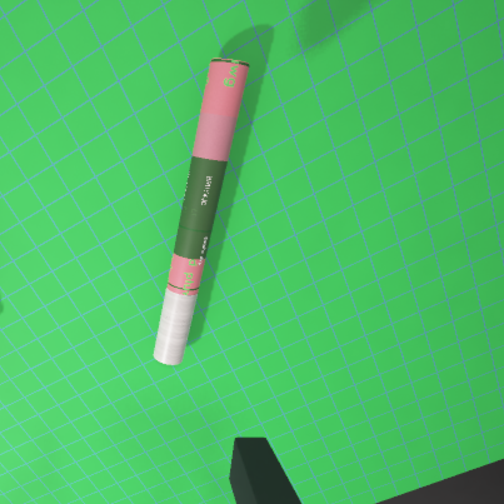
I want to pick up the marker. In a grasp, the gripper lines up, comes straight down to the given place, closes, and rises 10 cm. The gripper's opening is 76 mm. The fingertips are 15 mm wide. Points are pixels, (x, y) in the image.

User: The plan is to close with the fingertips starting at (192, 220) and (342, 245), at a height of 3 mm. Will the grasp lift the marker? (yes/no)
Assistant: no
